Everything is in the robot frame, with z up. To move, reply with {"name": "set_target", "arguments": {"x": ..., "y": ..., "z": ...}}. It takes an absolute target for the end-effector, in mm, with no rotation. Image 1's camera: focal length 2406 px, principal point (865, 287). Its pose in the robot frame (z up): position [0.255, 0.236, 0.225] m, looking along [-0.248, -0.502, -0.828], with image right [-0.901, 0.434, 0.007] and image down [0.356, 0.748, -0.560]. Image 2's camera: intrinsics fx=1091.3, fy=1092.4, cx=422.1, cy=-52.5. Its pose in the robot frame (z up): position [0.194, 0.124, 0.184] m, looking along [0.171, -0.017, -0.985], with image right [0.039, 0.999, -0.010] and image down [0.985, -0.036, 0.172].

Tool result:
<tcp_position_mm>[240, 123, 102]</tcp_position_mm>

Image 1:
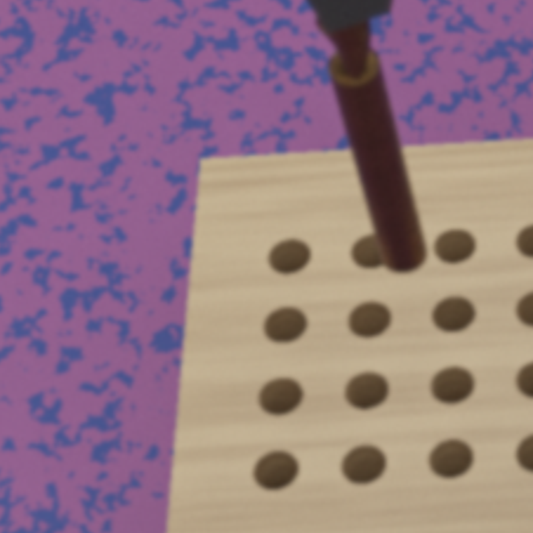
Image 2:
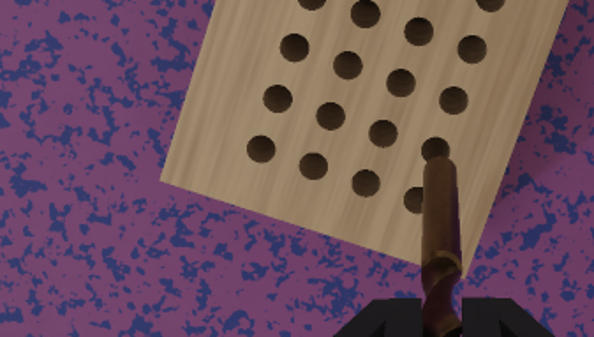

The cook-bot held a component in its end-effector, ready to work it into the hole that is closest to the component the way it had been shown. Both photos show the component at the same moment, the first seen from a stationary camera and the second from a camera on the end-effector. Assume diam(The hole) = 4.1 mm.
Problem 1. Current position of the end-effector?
[240, 123, 102]
